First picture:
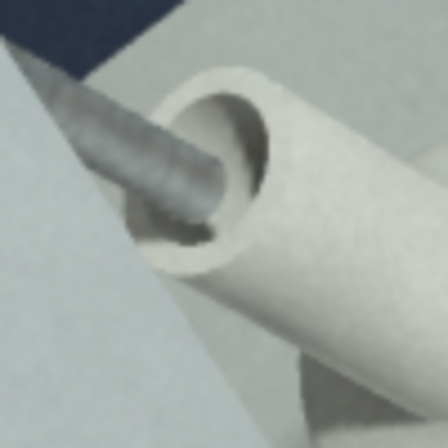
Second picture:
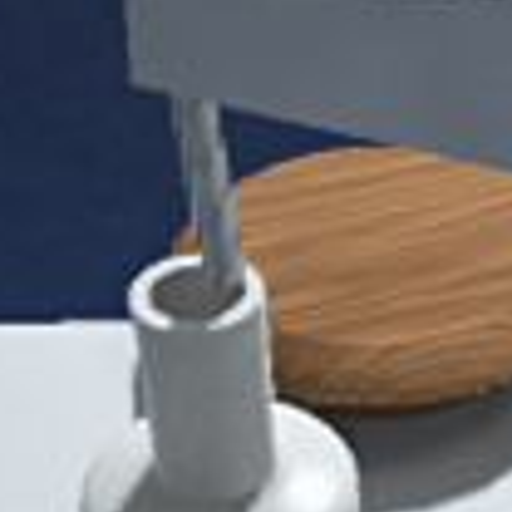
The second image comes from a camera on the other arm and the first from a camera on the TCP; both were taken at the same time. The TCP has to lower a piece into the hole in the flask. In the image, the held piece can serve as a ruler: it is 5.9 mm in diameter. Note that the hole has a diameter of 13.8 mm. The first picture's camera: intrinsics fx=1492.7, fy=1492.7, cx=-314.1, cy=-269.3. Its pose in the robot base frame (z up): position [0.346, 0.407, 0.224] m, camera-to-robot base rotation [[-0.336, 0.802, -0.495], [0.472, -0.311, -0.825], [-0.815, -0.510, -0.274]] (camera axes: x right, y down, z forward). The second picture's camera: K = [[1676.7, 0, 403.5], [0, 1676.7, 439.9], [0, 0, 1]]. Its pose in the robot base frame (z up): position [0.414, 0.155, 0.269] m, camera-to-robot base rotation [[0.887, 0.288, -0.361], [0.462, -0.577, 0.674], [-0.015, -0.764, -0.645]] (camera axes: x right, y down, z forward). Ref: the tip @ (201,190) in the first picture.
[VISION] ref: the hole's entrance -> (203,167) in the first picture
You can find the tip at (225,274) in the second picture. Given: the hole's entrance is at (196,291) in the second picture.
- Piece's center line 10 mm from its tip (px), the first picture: (104,136)
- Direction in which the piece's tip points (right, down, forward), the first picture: [0.85, 0.49, 0.19]
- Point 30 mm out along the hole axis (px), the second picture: (174,99)
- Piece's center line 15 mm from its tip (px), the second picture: (208,186)
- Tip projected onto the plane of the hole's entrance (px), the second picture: (226,288)
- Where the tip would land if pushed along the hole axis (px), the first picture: (221,202)
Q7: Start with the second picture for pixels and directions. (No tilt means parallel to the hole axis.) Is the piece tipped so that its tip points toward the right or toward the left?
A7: Its tip points toward the right.
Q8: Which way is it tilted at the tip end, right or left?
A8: right
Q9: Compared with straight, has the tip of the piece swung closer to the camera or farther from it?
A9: farther
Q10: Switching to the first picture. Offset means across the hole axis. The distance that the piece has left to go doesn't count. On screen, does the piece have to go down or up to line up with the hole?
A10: Up
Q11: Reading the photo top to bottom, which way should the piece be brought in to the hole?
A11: Toward the top
